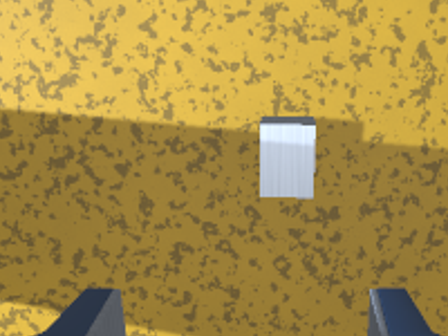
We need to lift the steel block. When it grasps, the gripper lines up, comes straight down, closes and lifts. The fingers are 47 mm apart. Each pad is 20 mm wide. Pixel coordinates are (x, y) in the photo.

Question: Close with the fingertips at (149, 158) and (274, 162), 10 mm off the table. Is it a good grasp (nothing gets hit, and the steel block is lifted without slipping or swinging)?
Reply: No.
